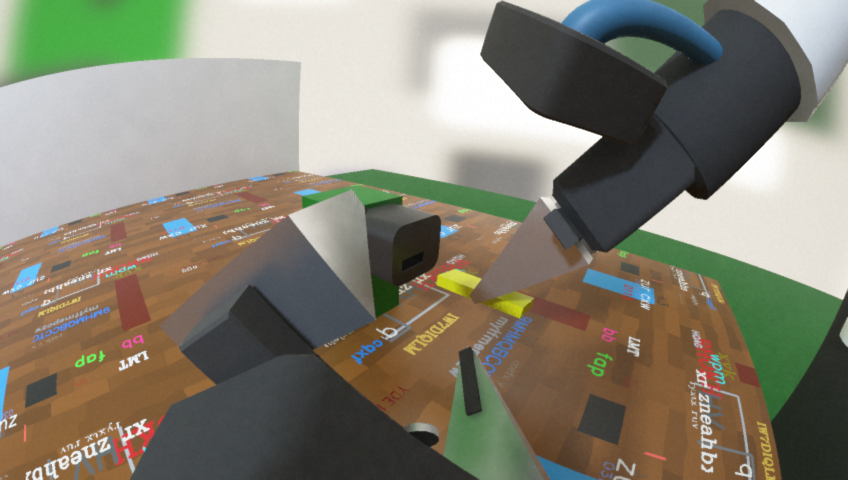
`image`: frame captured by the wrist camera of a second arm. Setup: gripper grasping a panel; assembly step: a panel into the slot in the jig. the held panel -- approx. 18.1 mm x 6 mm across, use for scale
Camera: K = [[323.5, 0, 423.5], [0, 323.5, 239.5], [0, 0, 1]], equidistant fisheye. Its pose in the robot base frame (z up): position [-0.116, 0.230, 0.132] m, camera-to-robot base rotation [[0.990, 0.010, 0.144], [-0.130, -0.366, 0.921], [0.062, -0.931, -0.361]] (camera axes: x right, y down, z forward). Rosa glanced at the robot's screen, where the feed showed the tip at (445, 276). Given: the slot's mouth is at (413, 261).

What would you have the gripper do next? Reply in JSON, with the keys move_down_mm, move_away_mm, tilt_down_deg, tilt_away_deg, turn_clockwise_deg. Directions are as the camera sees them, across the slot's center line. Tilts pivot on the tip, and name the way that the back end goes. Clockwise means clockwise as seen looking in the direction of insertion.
{"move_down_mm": -1.4, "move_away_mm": -16.5, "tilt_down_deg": 0, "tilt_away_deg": 0, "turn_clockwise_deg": -9}
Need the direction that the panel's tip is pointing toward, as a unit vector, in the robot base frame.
[-0.71, 0.71, 0.00]
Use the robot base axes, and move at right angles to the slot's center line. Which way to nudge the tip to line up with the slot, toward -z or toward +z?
+z
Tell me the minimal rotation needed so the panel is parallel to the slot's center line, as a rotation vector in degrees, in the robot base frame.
[0, 0, 0]
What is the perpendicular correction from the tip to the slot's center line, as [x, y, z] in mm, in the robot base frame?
[-9.5, -9.5, 9.6]
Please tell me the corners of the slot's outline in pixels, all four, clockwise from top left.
(402, 261), (424, 251), (423, 261), (402, 272)
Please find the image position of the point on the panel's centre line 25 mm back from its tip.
(483, 291)
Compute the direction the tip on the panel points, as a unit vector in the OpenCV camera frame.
[-0.79, -0.27, 0.55]
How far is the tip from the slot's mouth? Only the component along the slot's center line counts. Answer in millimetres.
13.5 mm
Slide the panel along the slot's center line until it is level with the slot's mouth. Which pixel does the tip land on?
(426, 269)
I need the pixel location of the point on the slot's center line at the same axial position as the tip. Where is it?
(433, 269)
